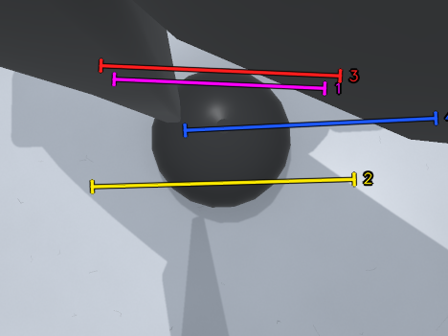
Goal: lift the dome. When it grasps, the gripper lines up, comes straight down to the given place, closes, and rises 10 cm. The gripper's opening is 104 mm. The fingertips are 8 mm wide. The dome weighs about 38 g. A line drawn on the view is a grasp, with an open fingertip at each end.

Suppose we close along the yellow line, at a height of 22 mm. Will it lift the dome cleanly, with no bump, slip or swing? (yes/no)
no
